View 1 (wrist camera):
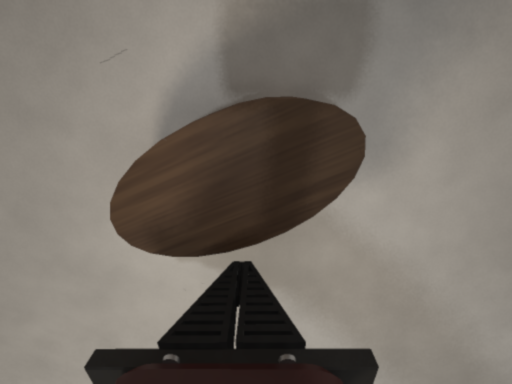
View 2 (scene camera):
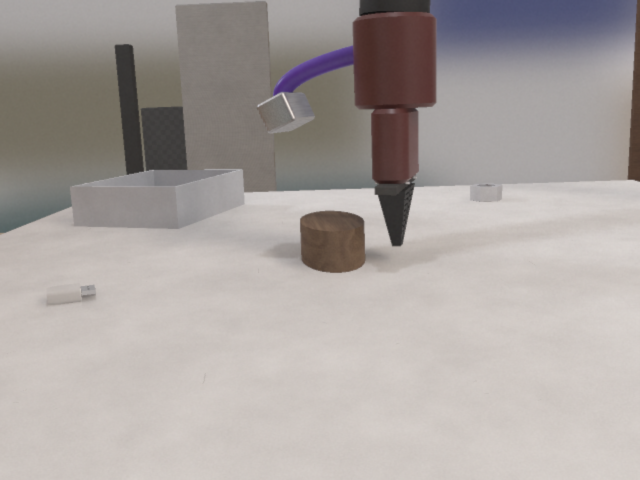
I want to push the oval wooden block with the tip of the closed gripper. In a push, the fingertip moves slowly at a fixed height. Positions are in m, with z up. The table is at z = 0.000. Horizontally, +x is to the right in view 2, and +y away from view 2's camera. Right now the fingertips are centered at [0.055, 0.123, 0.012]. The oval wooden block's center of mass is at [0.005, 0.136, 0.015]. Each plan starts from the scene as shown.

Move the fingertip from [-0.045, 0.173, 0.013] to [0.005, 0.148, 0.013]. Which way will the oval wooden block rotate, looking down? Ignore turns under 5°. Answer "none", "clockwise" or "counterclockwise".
clockwise

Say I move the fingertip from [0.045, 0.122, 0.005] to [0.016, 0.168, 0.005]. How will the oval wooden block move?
It slides, and turns counterclockwise by about 20° (seen from above).

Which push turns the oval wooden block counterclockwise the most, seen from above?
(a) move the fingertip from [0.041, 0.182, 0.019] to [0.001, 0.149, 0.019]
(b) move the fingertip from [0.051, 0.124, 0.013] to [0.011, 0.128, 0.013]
(a)

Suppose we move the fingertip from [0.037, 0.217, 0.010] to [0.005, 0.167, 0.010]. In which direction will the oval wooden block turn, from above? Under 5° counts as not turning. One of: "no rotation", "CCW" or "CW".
CCW

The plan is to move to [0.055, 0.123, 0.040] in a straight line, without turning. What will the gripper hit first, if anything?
Nothing

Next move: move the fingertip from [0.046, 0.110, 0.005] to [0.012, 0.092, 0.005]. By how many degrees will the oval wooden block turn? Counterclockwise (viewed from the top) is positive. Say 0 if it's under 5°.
-24

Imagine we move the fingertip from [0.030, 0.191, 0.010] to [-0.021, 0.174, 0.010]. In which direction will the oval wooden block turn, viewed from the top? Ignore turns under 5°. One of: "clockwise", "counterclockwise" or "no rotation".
counterclockwise

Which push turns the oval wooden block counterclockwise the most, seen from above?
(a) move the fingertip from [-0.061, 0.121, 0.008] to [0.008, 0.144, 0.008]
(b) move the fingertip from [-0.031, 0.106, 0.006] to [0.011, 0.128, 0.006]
(b)
